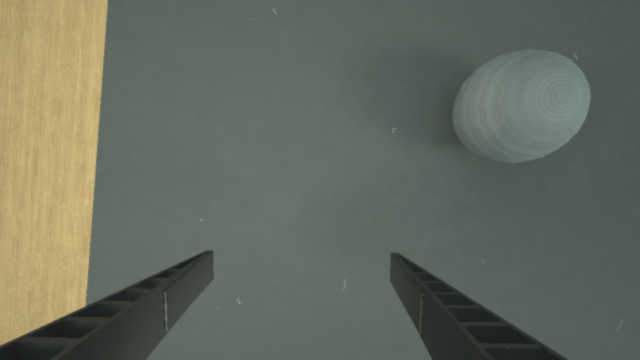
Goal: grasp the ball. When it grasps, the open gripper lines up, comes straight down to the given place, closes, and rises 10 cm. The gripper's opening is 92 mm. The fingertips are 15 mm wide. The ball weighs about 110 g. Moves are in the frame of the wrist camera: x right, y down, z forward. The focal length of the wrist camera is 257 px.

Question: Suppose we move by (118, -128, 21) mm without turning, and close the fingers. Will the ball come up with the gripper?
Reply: No.

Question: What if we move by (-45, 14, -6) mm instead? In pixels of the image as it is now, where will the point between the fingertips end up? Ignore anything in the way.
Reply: (211, 297)

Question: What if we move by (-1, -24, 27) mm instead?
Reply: (302, 212)

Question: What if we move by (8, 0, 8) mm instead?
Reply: (317, 260)

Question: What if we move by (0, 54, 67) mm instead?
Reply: (307, 305)

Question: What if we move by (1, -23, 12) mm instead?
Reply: (305, 218)

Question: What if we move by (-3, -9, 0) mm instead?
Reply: (296, 249)
